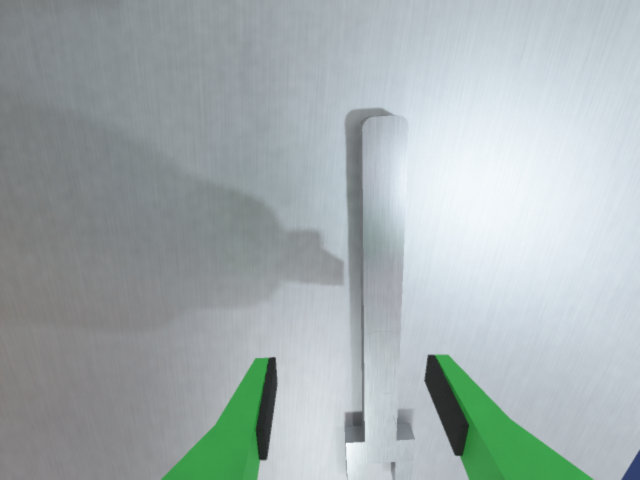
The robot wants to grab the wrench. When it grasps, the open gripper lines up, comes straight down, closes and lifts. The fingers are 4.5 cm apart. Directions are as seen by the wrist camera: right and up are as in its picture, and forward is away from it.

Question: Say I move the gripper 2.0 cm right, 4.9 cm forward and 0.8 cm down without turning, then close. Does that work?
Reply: Yes.

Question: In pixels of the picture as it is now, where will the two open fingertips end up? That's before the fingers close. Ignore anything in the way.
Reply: (336, 343) and (435, 341)

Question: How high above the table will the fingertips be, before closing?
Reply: 0.5 cm
